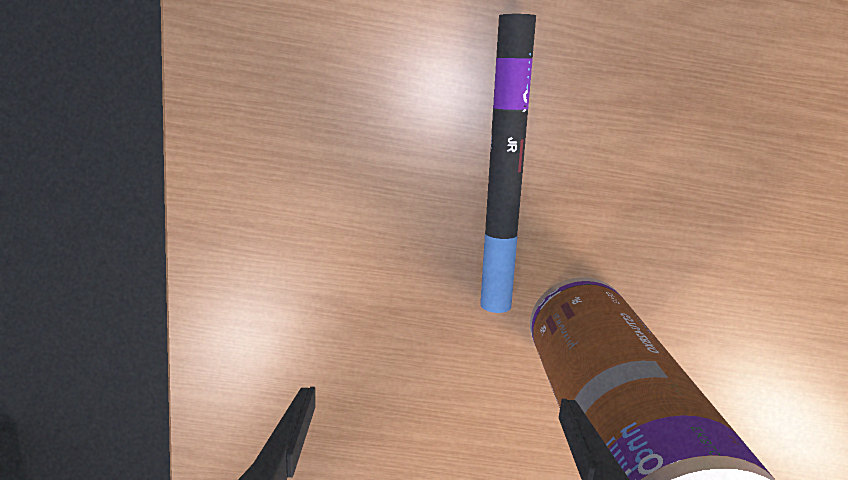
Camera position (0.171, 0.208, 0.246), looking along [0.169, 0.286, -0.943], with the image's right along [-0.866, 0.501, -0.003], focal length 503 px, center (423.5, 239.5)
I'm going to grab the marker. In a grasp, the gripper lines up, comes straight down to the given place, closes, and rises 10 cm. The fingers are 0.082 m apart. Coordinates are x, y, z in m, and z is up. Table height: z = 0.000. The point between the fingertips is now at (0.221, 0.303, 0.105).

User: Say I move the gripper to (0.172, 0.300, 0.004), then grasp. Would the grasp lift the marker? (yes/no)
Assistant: yes

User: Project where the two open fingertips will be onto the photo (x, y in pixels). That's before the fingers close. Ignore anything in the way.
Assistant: (434, 227) and (594, 235)

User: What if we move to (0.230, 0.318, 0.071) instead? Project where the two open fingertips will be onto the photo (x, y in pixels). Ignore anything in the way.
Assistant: (335, 380) and (534, 389)

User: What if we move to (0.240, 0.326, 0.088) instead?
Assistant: (318, 433) and (529, 443)
